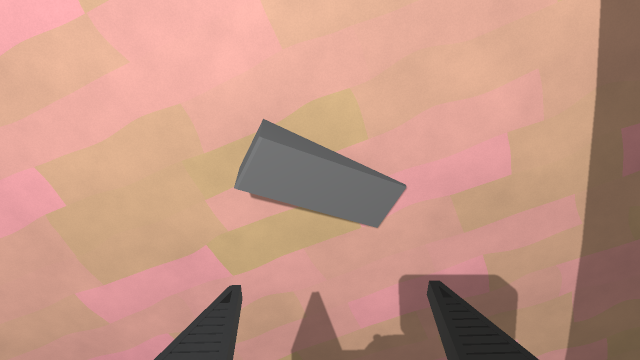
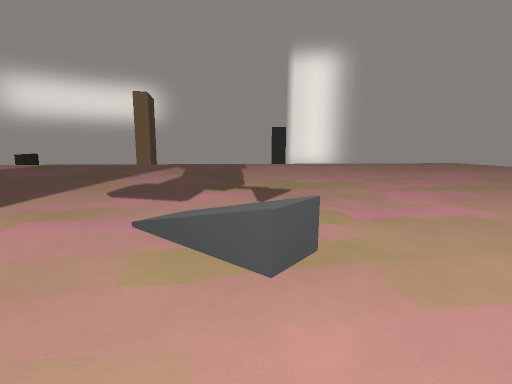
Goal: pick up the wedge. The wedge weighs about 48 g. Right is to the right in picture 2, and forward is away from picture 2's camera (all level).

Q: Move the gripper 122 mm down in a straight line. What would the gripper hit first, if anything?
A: The wedge
